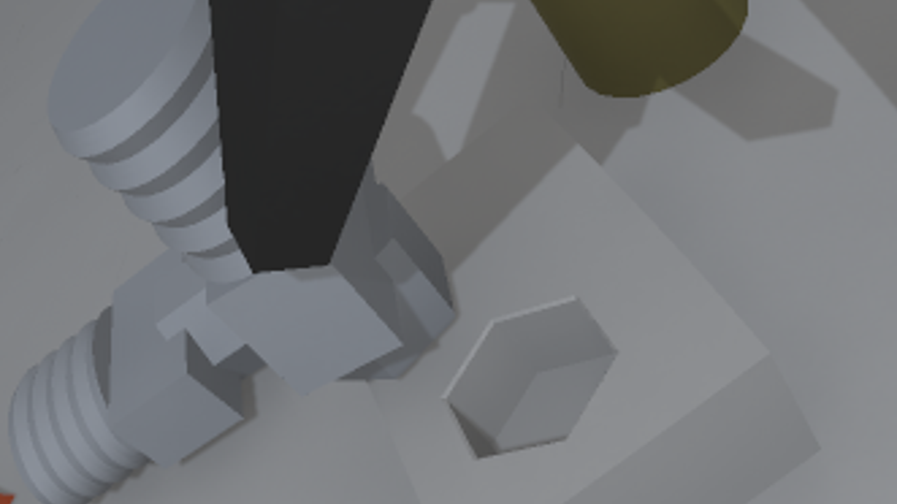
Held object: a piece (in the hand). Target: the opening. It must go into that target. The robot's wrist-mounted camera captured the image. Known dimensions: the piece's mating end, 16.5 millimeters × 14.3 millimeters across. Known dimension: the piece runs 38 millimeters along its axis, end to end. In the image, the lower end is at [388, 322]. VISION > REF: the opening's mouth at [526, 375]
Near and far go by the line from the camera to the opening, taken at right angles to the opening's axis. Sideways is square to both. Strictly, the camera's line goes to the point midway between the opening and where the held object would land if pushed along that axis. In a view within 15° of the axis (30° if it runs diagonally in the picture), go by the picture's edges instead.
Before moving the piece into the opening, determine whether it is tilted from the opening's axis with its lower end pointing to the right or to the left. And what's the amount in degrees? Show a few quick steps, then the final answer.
Lower end at [388, 322]
30 mm back along its center line: [189, 105]
If it were straight, that would be at [172, 116]
The difference has a component of 19.7 px to the right
At about 12.22 px/mm, that's 19.7 / 12.22 = 1.6 mm
Its upper end leans asin(1.6 / 30) = 3° that way, so its lower end points to the left
Final answer: 3° left
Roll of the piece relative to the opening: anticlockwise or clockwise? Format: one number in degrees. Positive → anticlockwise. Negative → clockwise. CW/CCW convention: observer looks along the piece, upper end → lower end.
-13
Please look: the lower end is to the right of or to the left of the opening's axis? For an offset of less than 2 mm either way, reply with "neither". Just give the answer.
Left
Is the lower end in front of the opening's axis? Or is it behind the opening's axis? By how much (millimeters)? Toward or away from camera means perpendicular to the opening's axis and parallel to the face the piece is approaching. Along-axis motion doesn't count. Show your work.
Lower end at [388, 322], opening at [526, 375]
Gap along the axis ≈ 1.4 mm
Pushed straight in, it lands at [396, 330]
Its miss has a component of 121.0 px away from the viewer
Scale that way ≈ 7.07 px/mm
Offset = 121.0 / 7.07 = 17.1 mm
Final answer: 17.1 mm behind
